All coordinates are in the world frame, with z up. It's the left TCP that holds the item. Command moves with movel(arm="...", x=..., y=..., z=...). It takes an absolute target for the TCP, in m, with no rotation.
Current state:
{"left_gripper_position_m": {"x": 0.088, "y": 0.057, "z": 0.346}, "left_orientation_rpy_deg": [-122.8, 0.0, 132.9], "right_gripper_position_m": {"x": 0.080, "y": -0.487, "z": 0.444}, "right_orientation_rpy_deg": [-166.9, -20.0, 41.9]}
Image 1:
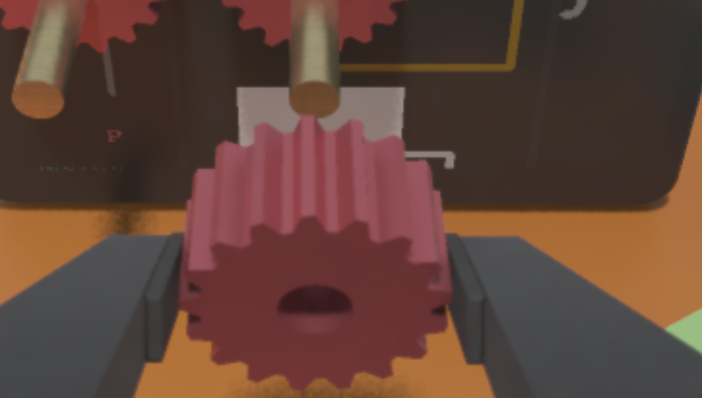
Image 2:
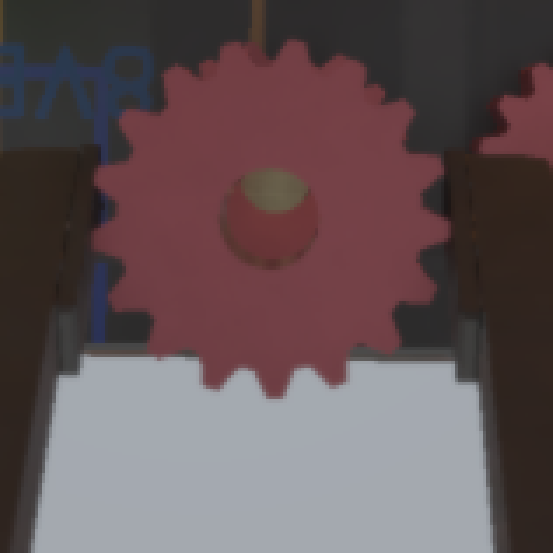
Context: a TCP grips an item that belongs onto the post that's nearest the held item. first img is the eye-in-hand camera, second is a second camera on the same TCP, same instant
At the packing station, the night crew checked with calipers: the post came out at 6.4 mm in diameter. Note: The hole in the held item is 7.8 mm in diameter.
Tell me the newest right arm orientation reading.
[-166.9, -20.0, 41.9]
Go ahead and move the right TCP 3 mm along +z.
movel(arm="right", x=0.080, y=-0.487, z=0.447)
